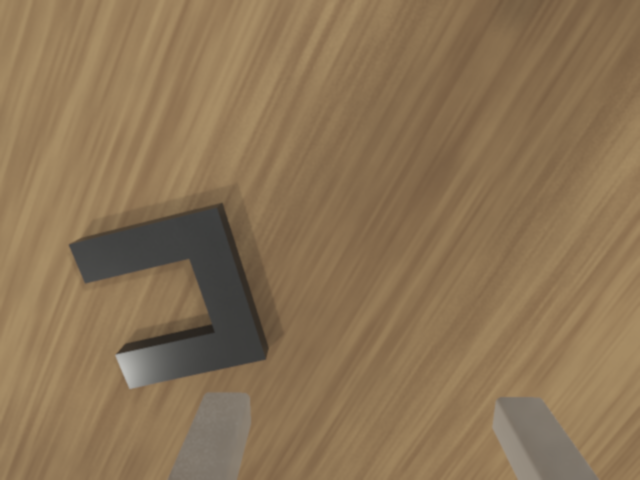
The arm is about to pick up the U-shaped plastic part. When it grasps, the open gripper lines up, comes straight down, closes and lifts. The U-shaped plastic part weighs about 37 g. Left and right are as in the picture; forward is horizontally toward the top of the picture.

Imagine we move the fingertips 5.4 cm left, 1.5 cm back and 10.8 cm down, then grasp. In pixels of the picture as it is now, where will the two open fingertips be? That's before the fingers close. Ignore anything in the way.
(178, 289) and (299, 290)

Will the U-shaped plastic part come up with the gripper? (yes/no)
yes
